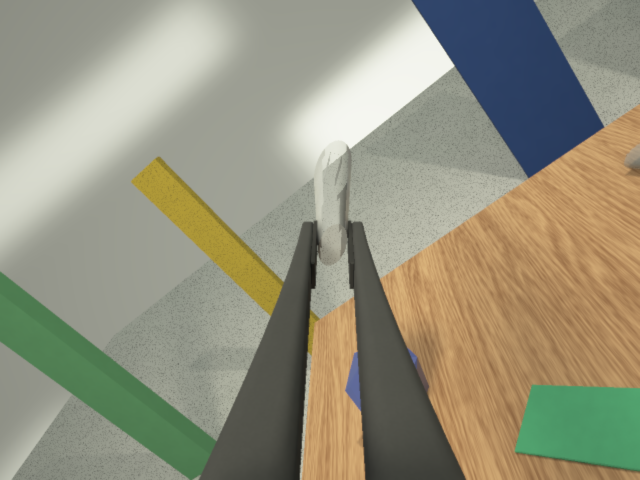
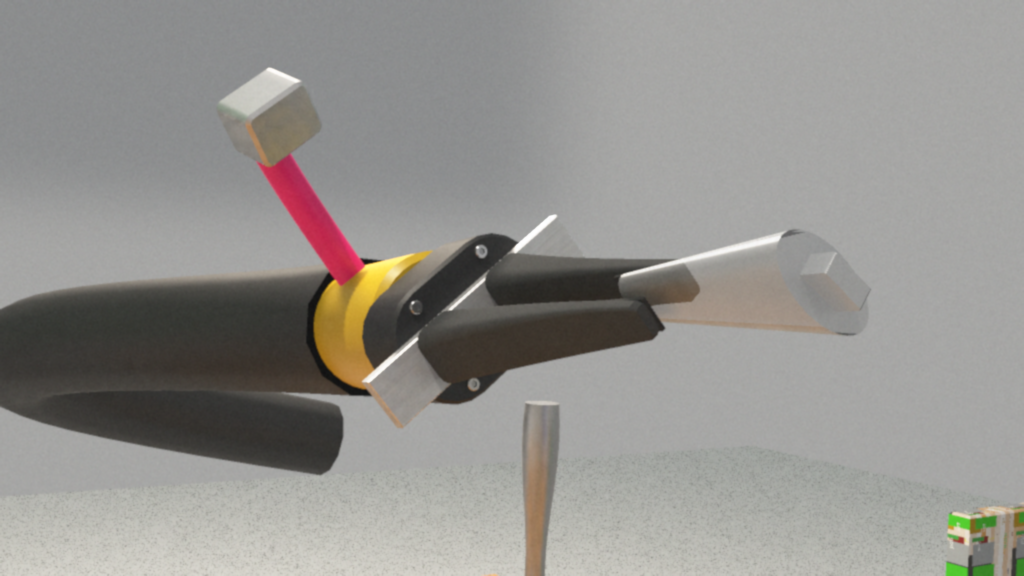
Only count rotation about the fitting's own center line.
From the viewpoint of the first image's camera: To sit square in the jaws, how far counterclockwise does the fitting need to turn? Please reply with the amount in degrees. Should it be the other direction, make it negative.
15
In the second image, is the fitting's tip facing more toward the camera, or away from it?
toward
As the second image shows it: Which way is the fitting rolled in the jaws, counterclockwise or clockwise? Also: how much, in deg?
counterclockwise, 15°
